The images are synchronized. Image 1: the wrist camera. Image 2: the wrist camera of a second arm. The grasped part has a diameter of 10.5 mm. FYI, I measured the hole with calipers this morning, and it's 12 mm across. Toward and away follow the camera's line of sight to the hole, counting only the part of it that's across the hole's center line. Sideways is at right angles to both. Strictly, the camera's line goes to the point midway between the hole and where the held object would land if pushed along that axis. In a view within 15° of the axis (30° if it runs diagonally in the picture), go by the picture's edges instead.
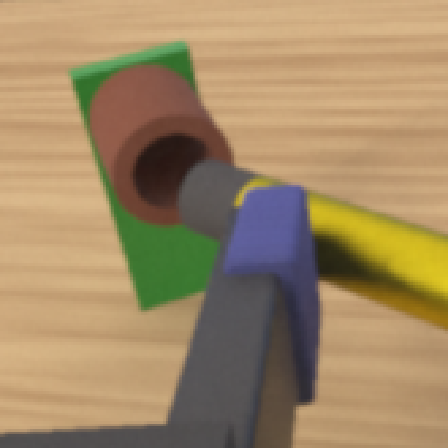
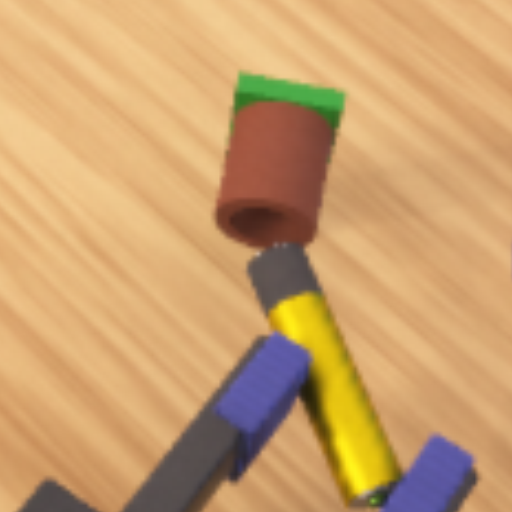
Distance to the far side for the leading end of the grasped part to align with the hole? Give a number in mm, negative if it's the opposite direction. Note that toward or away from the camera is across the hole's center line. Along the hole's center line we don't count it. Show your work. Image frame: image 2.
Image 2: leading end at (274, 257), hole at (264, 225)
Image 1: leading end at (203, 195), hole at (174, 172)
Let g be the gap along the axis, d the offset away from image 2's camera, and s the offset to the right in image 2
s ≈ 2.6 mm
In image 2 it looks 5.1 mm out along the axis: 0.87 g + 0.49 d = 5.1
In image 1 it looks 4.7 mm out along the axis: 0.5 g + 0.85 d + 0.18 s = 4.7
Solving: g = 4.6 mm, d = 2.3 mm
Answer: -2.3
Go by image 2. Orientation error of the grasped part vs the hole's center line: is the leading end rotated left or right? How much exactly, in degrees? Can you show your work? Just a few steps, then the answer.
Leading end at (274, 257)
30 mm back along its center line: (342, 416)
If it were straight, that would be at (244, 419)
The difference has a component of 97.1 px right
At about 6.35 px/mm, that's 97.1 / 6.35 = 15.3 mm
Its tail end leans asin(15.3 / 30) = 31° that way, so its leading end points left
Answer: 31 degrees left
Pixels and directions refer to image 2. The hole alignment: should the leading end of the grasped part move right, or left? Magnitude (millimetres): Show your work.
Leading end at (274, 257), hole at (264, 225)
Gap along the axis ≈ 4.5 mm
Pushed straight in, it lands at (278, 235)
Its miss has a component of 15.5 px right
Scale that way ≈ 5.93 px/mm
Offset = 15.5 / 5.93 = 2.6 mm
Answer: 2.6 mm left
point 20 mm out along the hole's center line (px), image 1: (212, 243)
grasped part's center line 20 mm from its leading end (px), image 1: (316, 235)
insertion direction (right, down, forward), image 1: [-0.35, -0.49, 0.79]
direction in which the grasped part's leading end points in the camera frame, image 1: [-0.78, -0.28, 0.56]
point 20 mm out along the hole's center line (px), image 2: (244, 330)
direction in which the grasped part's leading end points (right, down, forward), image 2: [-0.29, -0.82, 0.49]
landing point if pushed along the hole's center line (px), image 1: (195, 180)
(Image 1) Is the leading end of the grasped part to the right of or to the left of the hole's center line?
right
